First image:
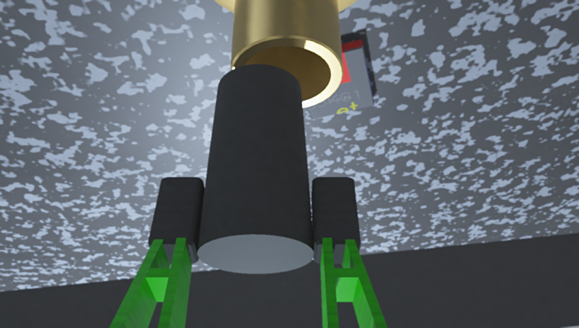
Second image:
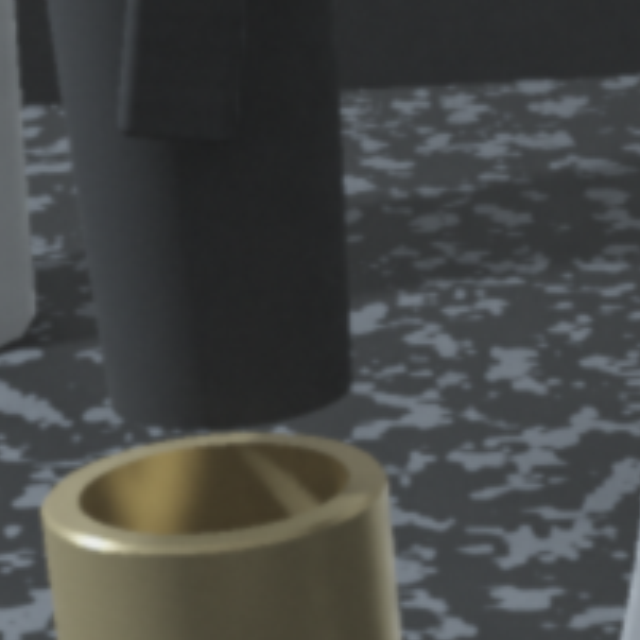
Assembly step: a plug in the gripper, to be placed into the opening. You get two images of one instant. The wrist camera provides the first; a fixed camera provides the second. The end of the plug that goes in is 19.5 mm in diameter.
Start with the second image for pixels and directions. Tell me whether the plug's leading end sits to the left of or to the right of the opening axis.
Right
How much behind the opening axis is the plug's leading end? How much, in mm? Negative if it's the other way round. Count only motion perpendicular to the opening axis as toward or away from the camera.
5.7
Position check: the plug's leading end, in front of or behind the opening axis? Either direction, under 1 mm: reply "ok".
Behind
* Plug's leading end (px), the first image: (259, 91)
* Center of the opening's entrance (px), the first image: (286, 77)
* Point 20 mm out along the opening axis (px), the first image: (287, 154)
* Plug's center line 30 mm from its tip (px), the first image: (256, 221)
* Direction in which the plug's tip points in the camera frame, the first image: [-0.01, -0.87, 0.49]
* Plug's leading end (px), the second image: (231, 391)
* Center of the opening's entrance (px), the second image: (213, 486)
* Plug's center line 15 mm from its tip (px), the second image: (211, 193)
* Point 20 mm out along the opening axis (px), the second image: (185, 218)
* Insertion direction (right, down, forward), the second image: [0.10, 0.95, 0.29]
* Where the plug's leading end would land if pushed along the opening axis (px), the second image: (238, 459)
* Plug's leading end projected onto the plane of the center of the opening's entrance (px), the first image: (260, 72)
